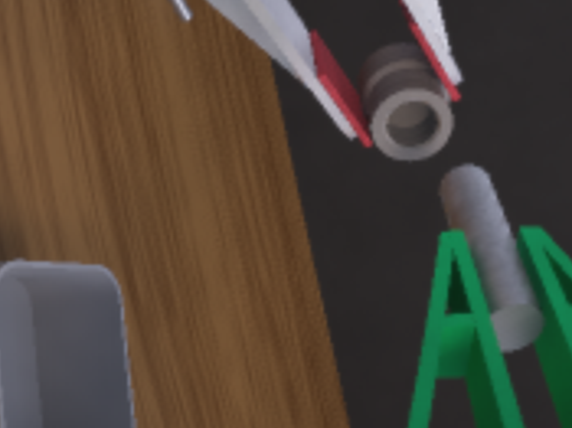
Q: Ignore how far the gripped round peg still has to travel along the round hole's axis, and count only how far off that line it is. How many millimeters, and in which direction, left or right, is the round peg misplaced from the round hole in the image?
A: 7.1 mm, right
